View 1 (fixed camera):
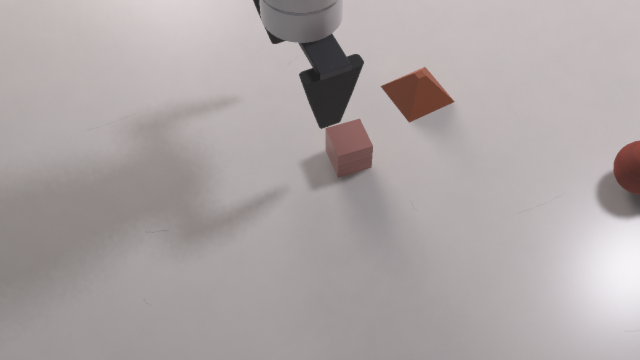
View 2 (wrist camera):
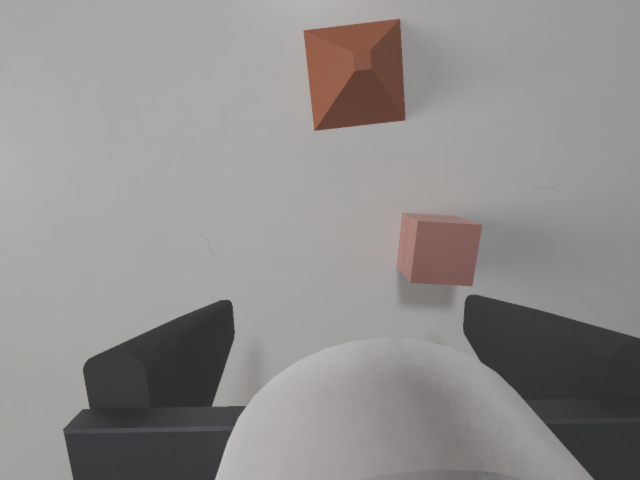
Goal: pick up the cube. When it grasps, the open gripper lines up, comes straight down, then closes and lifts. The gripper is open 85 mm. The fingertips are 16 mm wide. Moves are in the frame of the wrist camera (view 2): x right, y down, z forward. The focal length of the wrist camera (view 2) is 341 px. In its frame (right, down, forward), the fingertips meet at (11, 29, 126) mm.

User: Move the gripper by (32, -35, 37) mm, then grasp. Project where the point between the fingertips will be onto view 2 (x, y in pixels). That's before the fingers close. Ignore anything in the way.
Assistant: (409, 226)

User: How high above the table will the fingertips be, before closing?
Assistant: 10 mm

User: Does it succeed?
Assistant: Yes.
